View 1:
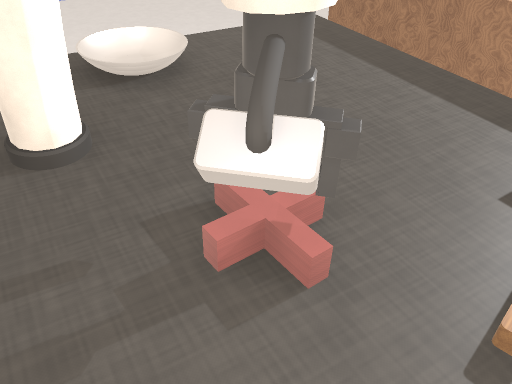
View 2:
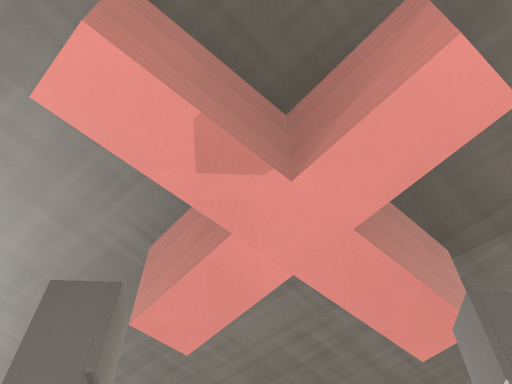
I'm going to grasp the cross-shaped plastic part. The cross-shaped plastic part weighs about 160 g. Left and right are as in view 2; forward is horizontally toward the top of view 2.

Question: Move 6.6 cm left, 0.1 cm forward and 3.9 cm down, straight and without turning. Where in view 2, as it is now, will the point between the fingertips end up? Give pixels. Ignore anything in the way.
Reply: [61, 199]

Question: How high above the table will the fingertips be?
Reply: 1.6 cm

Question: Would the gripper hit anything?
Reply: Yes.

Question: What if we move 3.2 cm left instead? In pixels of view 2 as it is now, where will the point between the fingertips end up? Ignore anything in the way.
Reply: [153, 304]

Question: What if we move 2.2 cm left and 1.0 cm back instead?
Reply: [199, 332]
